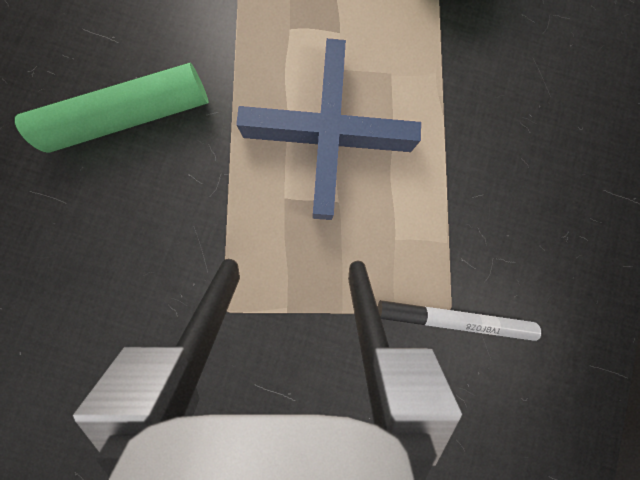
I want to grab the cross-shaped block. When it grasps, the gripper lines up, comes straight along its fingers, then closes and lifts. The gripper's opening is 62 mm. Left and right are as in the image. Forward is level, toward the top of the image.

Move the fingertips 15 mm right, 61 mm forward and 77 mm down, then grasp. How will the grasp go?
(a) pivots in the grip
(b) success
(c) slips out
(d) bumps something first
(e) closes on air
b
